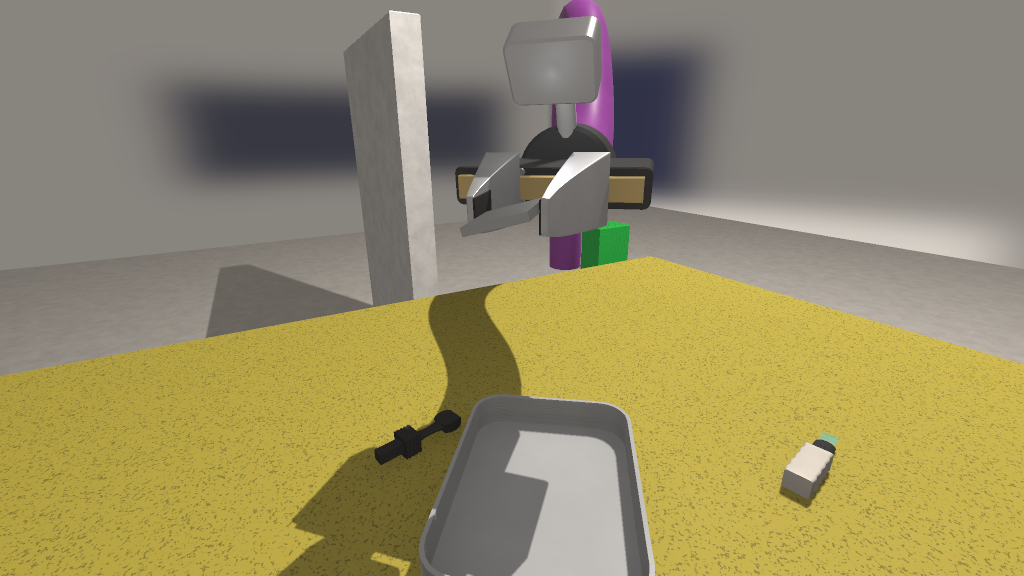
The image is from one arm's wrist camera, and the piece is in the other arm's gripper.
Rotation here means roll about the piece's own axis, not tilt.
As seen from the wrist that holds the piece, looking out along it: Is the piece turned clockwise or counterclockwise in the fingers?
Clockwise
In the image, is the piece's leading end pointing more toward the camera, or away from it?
Toward
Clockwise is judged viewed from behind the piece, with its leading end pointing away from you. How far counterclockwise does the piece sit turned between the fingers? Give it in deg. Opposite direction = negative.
-15
